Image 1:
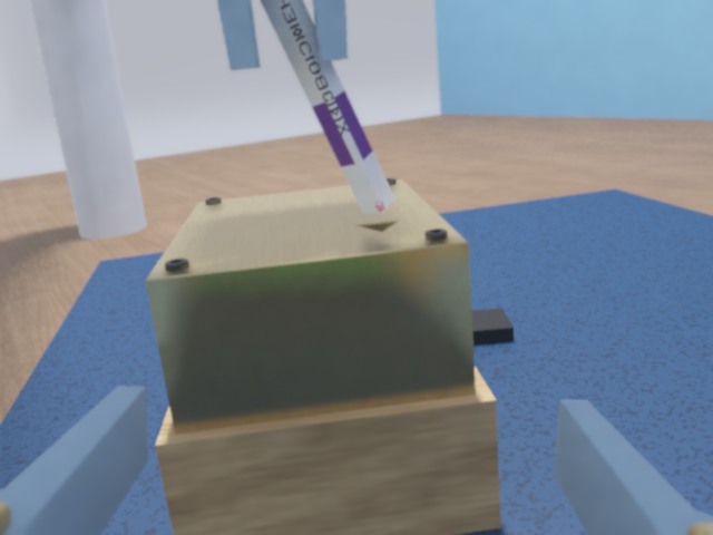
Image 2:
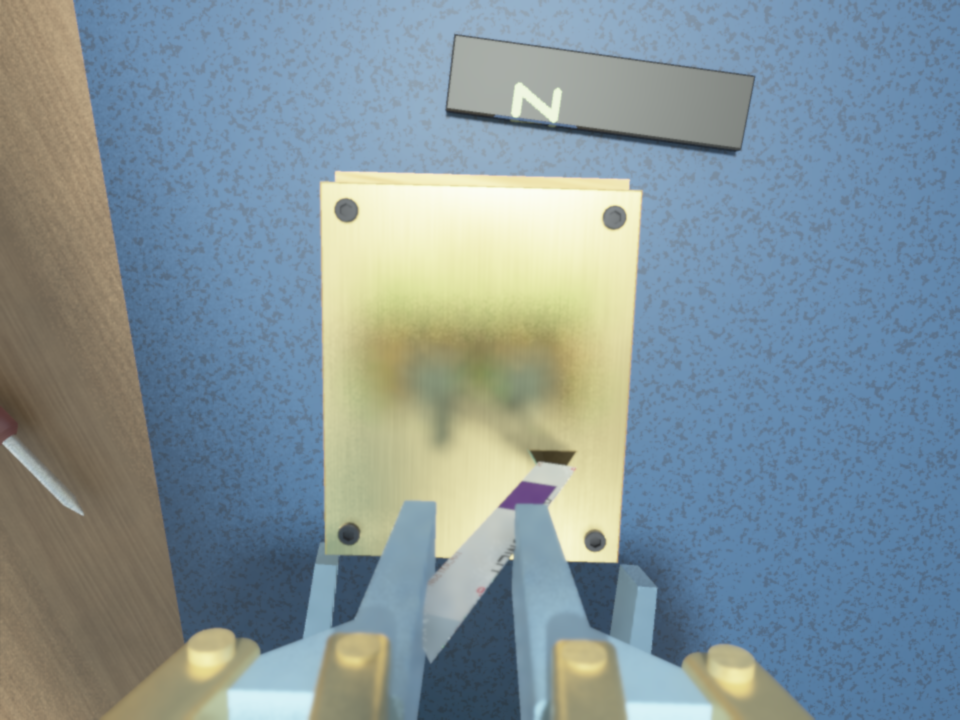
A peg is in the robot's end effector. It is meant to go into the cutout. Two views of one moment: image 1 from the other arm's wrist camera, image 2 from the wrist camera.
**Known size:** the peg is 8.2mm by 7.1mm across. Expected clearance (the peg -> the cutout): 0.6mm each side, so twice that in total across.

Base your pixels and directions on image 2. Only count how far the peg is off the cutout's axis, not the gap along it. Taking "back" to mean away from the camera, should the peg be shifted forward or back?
forward
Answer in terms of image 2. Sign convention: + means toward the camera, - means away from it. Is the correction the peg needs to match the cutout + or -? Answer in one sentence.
The correction is +.
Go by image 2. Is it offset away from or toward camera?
Away
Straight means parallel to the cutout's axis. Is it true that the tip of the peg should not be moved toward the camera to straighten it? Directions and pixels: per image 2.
No
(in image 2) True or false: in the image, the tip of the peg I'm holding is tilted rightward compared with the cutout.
True
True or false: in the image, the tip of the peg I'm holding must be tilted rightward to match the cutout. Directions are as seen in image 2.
False
